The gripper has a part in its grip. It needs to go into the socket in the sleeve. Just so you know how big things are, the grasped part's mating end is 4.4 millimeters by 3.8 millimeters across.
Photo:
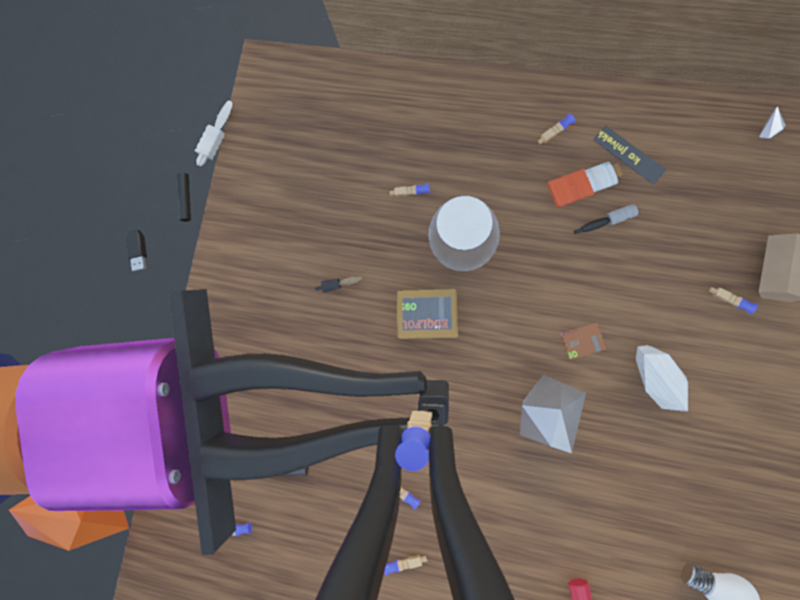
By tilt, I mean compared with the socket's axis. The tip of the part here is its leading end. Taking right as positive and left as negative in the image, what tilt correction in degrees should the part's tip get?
-2°
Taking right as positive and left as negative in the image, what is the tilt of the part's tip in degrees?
2°
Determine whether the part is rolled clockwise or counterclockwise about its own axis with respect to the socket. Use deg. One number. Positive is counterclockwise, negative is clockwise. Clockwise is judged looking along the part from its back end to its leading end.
-3
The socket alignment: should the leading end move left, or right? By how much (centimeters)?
Right, 0.35 cm
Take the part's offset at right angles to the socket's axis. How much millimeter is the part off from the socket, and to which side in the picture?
3.5 mm to the left
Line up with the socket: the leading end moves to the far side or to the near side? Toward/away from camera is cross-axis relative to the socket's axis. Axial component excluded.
Near side
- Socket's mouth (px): [432, 415]
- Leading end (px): [422, 416]
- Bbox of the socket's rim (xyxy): [426, 409, 439, 421]
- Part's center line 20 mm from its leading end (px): [417, 435]
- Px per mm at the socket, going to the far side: 2.7
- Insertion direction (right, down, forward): [0.10, -0.06, 0.99]
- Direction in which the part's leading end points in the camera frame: [0.13, -0.07, 0.99]
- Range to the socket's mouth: 17.9 cm
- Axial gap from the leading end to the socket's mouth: 0.02 cm
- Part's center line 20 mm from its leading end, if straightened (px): [419, 435]
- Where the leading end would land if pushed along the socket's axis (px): [422, 415]
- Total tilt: 2 degrees
